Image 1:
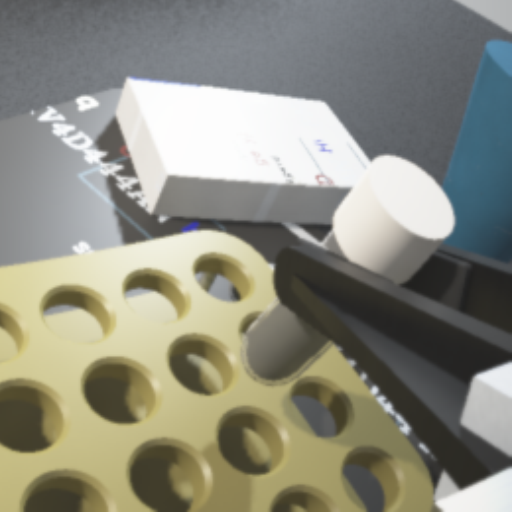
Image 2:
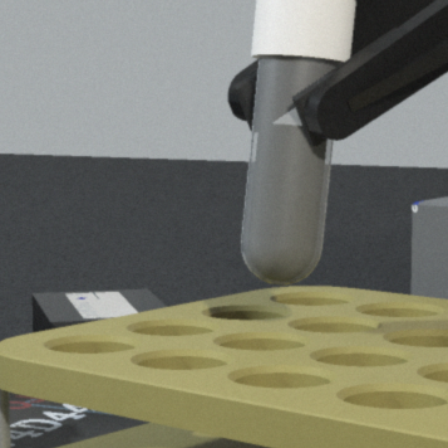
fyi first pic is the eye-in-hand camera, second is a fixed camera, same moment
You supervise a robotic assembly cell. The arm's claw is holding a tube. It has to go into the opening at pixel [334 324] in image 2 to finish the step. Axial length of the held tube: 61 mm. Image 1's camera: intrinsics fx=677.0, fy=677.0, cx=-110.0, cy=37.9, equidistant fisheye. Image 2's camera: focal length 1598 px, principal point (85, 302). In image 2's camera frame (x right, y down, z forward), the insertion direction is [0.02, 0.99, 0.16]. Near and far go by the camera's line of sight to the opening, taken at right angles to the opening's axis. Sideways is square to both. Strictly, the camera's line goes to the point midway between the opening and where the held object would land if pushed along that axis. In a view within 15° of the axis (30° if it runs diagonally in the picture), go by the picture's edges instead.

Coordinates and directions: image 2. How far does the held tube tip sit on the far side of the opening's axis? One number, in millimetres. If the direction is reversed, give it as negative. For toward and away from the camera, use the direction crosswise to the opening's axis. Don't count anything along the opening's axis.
-8.0

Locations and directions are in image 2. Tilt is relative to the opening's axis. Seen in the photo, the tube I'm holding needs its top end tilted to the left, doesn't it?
Yes

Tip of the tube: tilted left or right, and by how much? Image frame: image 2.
Left by 6°

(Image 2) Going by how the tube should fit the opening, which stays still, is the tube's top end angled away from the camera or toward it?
The top end is angled 6 degrees away from the camera.

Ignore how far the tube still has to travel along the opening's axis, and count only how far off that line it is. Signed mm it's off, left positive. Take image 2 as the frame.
12.2 mm

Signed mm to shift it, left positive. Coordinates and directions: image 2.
-12.2 mm

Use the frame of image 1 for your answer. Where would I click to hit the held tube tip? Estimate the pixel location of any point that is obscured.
(258, 367)

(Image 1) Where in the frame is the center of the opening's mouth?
(253, 440)

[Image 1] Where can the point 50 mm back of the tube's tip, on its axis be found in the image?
(382, 233)

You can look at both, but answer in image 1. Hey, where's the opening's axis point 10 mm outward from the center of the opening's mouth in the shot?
(274, 417)

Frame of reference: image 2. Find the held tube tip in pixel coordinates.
(277, 284)

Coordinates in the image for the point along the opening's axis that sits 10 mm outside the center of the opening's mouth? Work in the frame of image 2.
(334, 279)

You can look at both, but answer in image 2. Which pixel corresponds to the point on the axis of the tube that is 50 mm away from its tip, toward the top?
(301, 48)

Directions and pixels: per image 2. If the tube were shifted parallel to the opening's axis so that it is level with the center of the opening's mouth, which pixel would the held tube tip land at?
(277, 330)

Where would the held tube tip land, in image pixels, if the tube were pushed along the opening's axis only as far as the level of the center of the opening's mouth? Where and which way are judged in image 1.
(240, 391)
